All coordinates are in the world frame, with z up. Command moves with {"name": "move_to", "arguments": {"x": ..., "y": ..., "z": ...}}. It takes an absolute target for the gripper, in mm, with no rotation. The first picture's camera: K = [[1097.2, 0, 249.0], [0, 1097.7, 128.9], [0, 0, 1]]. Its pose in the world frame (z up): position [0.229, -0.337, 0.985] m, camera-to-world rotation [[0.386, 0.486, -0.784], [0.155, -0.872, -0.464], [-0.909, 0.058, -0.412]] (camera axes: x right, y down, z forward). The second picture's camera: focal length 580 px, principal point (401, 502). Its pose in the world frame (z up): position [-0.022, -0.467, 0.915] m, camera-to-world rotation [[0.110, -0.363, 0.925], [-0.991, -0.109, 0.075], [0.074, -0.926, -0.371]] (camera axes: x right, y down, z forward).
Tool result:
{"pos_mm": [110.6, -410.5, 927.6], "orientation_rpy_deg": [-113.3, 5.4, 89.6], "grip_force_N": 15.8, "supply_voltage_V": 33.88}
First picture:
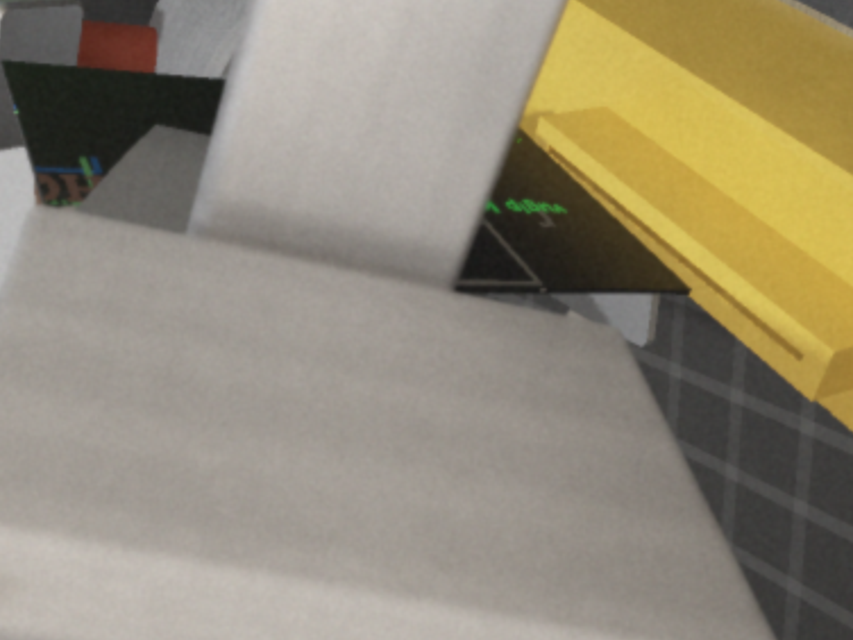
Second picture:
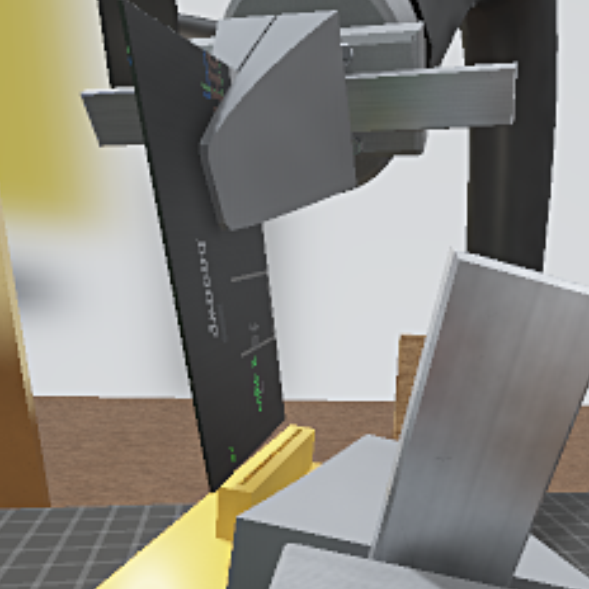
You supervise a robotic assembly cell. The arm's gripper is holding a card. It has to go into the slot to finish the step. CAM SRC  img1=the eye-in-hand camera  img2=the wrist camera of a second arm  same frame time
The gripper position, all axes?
[110.6, -410.5, 927.6]
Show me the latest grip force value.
15.8 N
